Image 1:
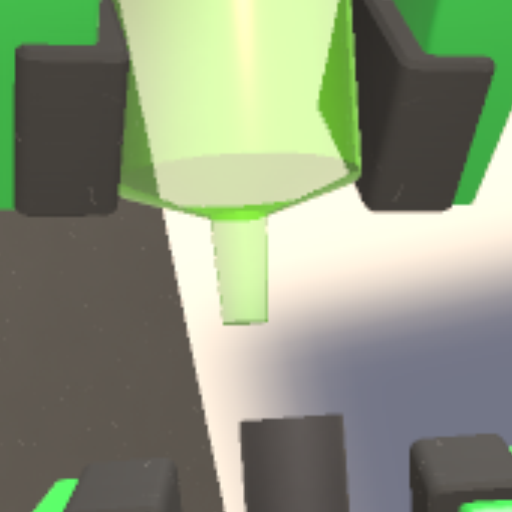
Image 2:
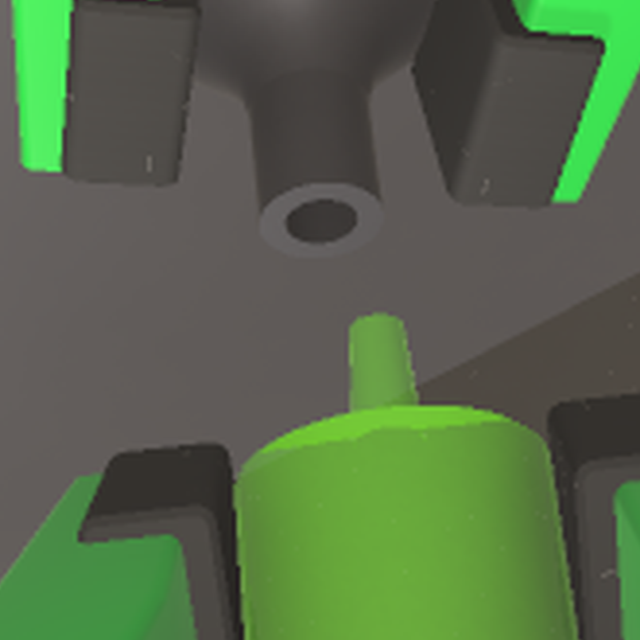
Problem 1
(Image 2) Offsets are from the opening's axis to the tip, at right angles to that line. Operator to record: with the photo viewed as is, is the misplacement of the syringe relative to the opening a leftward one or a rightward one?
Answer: Rightward

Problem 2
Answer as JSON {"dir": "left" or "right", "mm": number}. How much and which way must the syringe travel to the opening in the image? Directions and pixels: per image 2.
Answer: {"dir": "left", "mm": 3}

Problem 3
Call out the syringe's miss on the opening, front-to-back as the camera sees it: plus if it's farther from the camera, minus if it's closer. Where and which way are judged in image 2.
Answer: +2 mm

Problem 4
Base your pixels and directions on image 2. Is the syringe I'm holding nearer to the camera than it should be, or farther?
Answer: It's farther than it should be.

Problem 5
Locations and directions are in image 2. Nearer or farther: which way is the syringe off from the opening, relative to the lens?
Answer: Farther
